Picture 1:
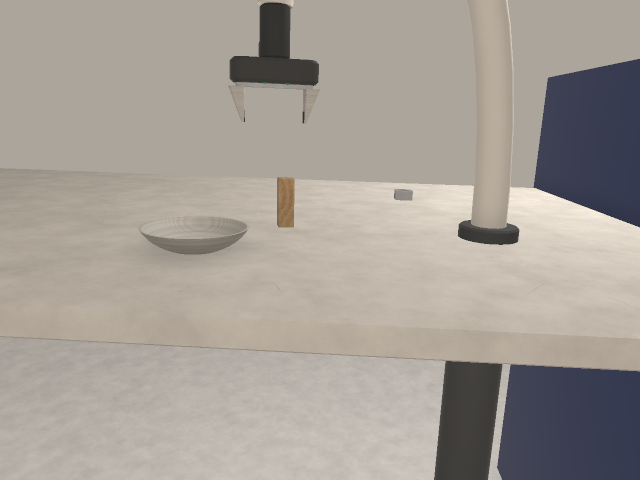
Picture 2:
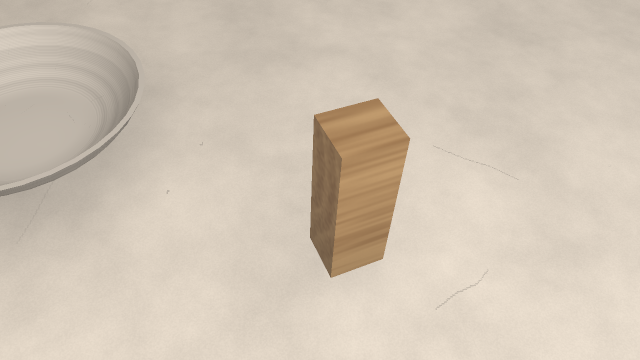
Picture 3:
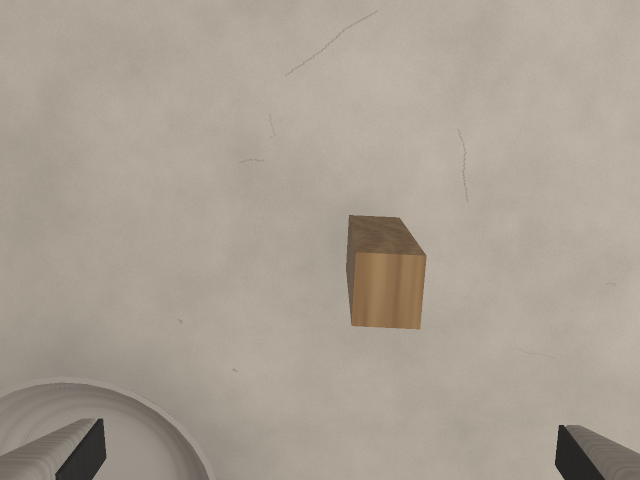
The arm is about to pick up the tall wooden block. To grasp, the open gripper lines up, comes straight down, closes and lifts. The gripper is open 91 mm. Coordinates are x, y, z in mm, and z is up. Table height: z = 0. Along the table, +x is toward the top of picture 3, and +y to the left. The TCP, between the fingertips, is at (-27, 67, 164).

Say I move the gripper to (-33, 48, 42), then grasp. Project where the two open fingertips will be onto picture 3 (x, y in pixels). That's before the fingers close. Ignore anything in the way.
(266, 289) and (483, 291)

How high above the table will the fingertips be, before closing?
42 mm

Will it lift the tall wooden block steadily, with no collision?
Yes

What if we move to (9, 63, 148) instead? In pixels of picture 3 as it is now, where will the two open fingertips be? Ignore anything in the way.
(142, 249) and (562, 253)

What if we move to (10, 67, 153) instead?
(112, 250) and (550, 253)
